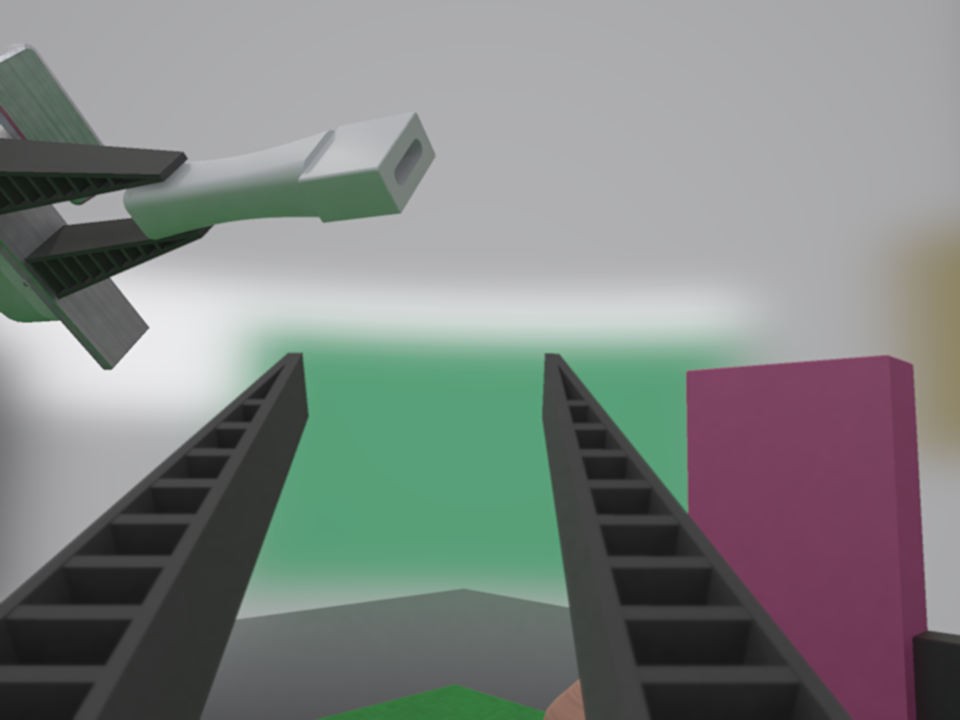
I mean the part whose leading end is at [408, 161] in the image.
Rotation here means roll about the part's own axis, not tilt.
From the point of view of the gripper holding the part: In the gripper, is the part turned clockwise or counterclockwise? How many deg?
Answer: clockwise, 3°
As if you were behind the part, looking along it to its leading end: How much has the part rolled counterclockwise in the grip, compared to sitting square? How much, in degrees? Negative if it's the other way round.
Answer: -3
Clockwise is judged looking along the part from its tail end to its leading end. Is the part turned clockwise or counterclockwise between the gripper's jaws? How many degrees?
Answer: clockwise, 3°
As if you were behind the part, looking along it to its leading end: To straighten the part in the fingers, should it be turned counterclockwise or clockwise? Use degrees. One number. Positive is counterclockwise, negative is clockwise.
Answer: 3
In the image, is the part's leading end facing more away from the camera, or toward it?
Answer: toward
